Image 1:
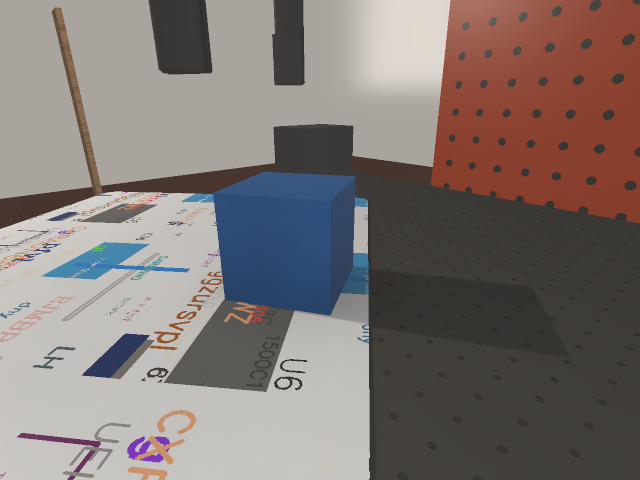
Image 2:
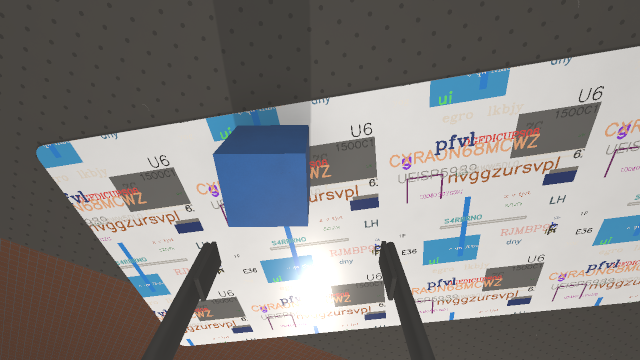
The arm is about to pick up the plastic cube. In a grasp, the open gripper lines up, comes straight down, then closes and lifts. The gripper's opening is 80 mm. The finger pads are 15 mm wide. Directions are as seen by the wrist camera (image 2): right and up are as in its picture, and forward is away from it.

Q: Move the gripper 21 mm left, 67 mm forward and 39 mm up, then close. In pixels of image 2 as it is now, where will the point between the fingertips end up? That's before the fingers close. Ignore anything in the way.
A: (278, 175)

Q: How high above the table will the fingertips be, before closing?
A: 23 mm

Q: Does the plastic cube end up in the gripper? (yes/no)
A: yes
